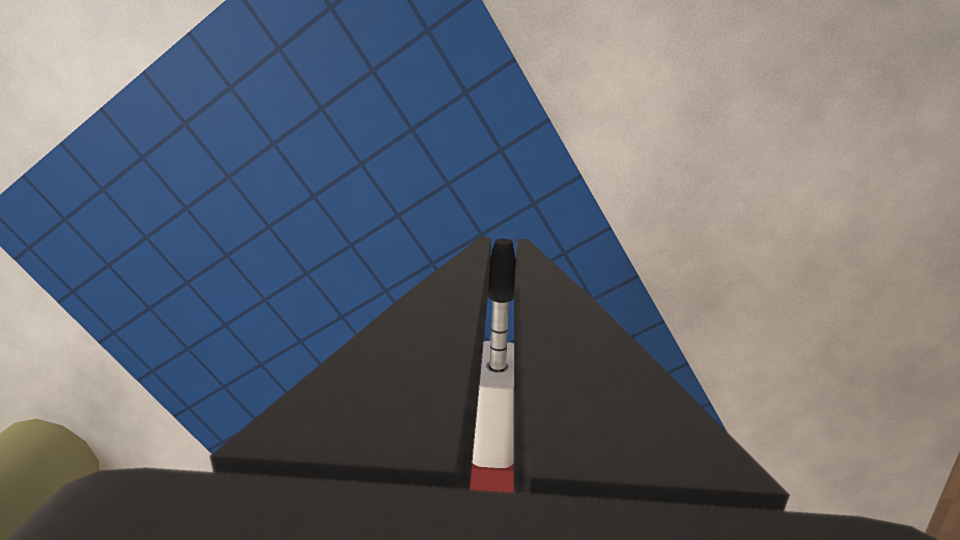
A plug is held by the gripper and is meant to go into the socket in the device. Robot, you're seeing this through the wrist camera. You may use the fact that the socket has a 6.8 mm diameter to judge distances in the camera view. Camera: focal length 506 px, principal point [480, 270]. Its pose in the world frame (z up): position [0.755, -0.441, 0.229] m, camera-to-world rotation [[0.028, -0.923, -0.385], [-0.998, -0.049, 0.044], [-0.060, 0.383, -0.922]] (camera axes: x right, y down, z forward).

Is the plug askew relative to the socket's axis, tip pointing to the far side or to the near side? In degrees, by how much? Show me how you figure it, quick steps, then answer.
If it were straight, the plug would be seen about 57° from end-on
It's seen about 57° from end-on
Its tail end leans 57 - 57 = 0°
So: 0°

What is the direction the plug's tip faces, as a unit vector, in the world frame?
[-1.00, 0.00, 0.00]

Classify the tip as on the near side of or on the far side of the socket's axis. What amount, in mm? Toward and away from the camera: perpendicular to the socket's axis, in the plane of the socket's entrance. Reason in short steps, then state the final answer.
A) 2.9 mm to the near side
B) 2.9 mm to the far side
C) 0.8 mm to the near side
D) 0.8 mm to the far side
Tip at [497, 367], socket at [497, 366]
Gap along the axis ≈ 1.6 mm
Pushed straight in, it lands at [497, 370]
Its miss has a component of 4.2 px to the near side
Scale that way ≈ 1.44 px/mm
Offset = 4.2 / 1.44 = 2.9 mm
So: A

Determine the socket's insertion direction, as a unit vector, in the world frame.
[-1.00, 0.00, 0.00]

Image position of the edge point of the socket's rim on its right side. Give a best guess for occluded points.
[505, 366]

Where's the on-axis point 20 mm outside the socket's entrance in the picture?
[499, 321]

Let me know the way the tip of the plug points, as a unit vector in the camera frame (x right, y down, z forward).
[-0.03, 0.92, 0.38]
